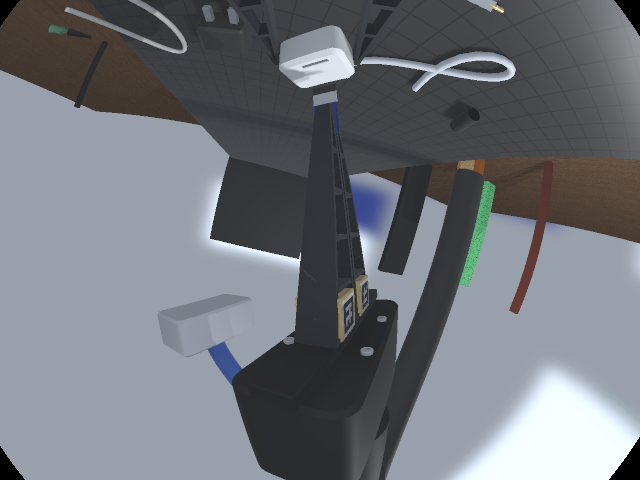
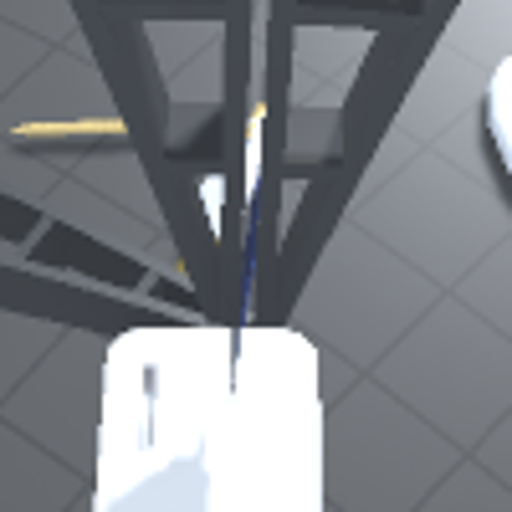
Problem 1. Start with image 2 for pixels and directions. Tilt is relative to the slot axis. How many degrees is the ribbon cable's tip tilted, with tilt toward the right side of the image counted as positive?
-4°
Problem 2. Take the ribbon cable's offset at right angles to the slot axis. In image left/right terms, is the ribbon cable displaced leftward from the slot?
No
